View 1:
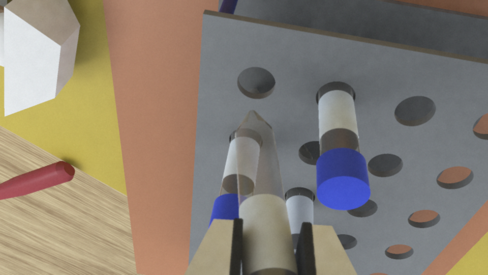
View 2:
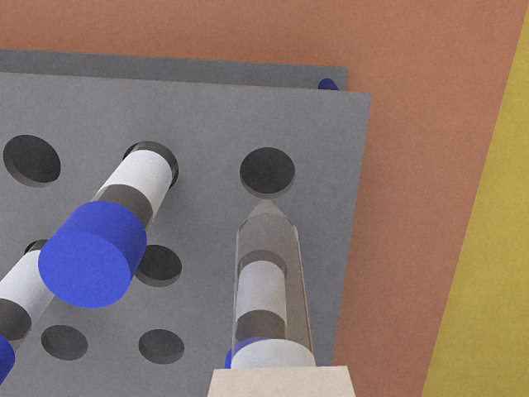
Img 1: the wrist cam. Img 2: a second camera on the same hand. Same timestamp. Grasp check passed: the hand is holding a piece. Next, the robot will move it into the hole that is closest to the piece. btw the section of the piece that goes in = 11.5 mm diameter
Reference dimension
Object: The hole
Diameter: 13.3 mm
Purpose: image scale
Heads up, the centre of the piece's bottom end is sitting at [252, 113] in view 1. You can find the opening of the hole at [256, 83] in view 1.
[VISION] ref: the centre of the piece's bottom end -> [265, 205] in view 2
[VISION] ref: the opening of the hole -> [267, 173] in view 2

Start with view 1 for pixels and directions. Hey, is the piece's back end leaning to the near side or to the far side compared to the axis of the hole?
near side
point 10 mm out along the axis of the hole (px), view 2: [267, 191]
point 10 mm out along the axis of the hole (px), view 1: [253, 101]
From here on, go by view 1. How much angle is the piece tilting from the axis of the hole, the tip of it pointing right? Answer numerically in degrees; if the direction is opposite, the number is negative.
-10
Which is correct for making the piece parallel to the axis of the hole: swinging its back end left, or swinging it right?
left
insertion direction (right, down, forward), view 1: [0.12, -0.67, 0.73]
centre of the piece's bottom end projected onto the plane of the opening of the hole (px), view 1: [257, 84]
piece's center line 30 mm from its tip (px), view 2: [271, 321]
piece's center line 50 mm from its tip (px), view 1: [267, 254]
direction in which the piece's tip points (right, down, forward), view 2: [-0.03, -0.58, 0.82]
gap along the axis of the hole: 16 mm
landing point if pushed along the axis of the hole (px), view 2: [266, 175]
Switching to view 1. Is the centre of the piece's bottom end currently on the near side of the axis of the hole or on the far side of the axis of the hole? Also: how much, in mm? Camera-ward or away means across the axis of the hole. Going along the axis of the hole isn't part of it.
0 mm
